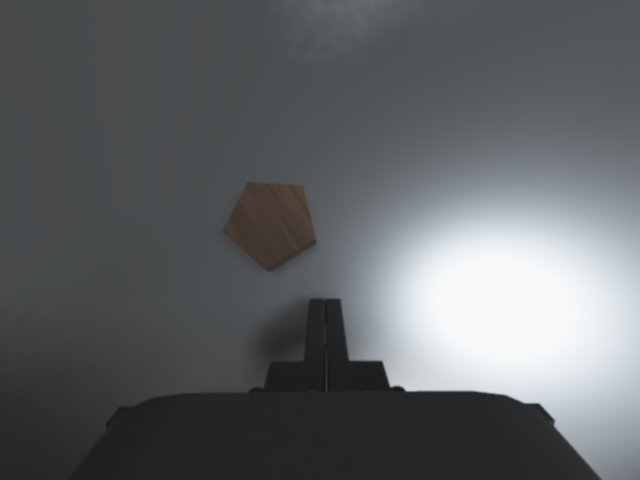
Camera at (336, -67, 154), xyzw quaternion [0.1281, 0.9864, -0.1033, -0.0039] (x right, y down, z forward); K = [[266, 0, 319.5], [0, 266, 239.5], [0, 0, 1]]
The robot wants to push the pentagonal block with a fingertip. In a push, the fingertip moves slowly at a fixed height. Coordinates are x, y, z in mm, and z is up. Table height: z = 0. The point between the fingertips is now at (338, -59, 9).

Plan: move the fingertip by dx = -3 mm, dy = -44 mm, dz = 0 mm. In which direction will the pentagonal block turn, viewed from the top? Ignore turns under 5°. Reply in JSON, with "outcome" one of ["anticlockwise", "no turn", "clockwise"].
{"outcome": "anticlockwise"}

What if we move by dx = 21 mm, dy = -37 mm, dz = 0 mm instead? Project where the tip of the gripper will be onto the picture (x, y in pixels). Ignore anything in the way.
(270, 254)
